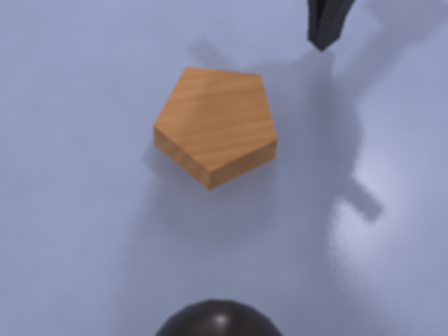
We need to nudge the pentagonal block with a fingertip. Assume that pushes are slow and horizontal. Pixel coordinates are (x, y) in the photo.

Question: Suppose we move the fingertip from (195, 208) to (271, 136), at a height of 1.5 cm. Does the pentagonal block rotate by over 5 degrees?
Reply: Yes
